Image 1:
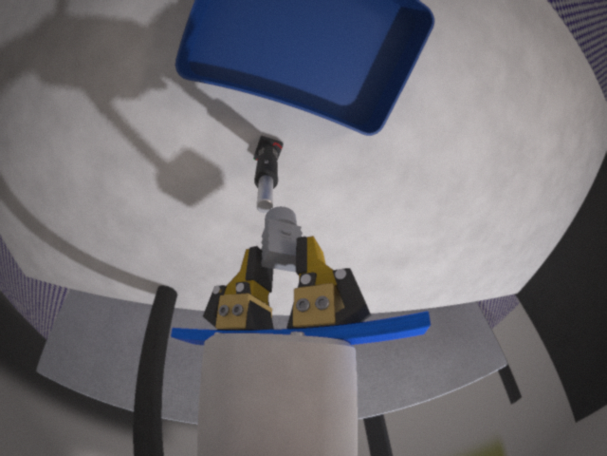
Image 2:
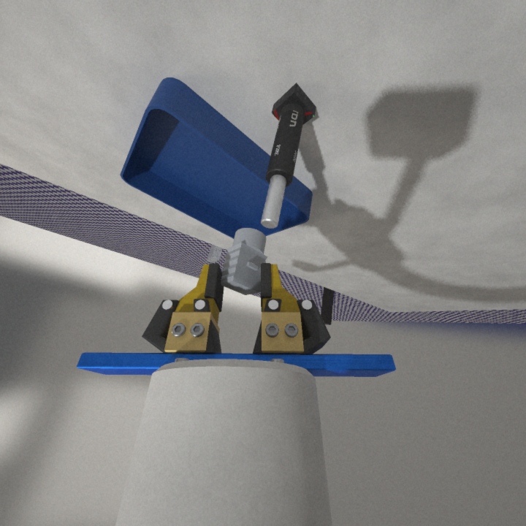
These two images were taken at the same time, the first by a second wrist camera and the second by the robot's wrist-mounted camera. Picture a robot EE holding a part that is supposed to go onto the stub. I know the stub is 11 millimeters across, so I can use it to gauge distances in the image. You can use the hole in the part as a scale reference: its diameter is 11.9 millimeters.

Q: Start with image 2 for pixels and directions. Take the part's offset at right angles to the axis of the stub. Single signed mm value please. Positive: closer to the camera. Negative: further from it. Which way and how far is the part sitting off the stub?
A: 3
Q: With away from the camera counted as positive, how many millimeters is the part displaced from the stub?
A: -3 mm
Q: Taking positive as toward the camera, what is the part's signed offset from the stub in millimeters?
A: +3 mm
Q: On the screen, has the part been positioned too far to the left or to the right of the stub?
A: It has been positioned too far to the left.
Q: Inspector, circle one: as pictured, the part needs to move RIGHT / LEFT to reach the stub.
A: Right
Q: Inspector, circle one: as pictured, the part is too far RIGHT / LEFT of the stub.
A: Left
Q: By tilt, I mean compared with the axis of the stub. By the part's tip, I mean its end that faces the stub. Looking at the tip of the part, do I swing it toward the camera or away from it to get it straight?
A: Toward
